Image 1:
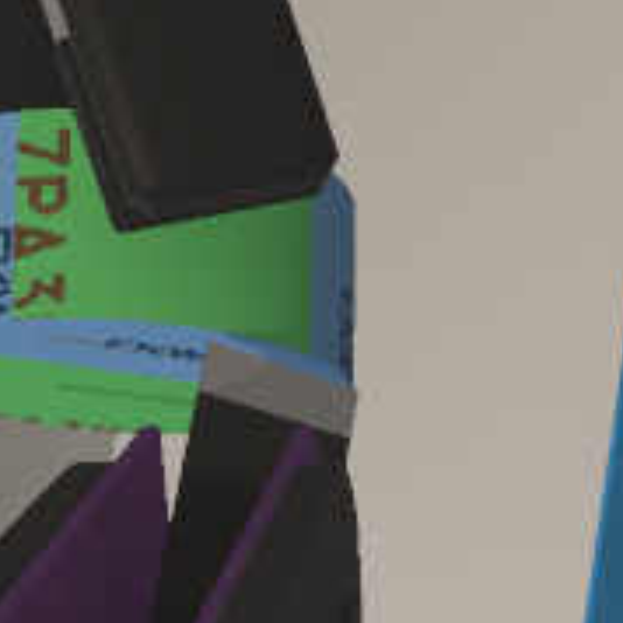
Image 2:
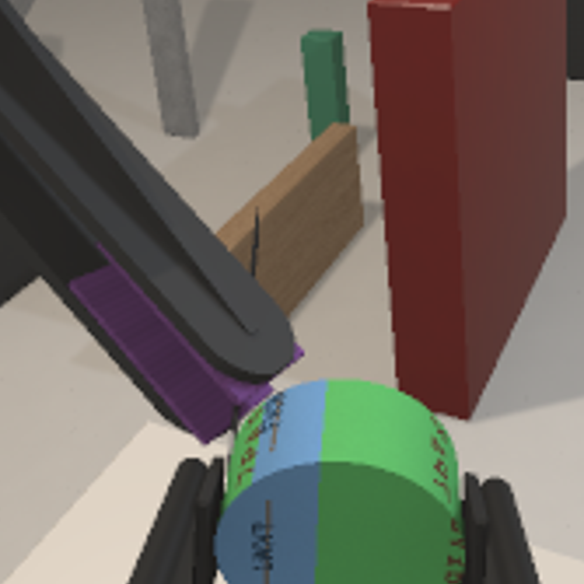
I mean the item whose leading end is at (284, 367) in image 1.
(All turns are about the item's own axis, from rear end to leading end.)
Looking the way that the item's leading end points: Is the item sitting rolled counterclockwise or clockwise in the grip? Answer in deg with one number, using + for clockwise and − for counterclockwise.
30
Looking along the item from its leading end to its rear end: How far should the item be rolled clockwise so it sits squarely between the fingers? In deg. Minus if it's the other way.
30
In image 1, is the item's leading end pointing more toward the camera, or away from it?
away
